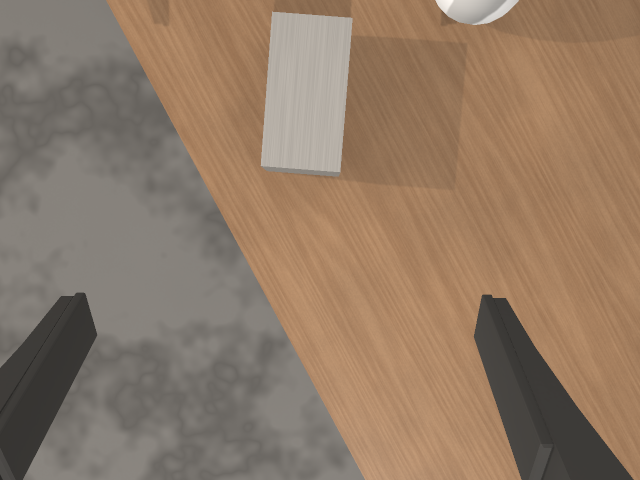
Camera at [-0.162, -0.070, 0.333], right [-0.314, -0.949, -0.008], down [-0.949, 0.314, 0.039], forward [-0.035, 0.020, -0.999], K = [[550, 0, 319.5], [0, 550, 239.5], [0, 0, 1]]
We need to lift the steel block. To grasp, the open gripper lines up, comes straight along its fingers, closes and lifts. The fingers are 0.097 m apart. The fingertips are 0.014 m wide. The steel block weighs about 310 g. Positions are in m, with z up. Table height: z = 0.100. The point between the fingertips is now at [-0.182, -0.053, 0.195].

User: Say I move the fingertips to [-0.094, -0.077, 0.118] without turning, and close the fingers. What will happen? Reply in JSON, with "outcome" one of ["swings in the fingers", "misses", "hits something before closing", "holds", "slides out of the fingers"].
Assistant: {"outcome": "holds"}

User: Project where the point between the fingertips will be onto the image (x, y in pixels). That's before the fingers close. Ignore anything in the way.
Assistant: [285, 46]

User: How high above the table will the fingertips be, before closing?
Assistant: 0.018 m
